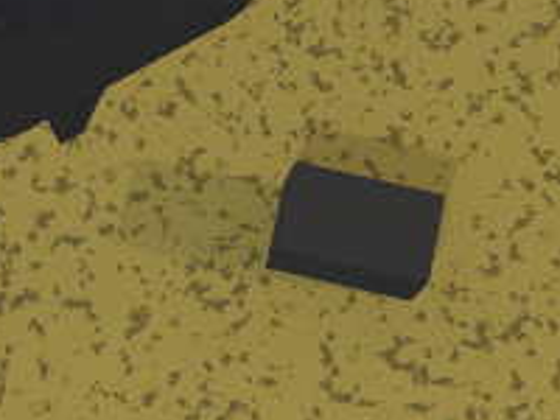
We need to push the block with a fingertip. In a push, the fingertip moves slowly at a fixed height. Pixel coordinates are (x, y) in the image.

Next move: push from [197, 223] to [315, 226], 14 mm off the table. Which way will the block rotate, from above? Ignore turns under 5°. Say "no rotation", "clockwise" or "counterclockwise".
no rotation
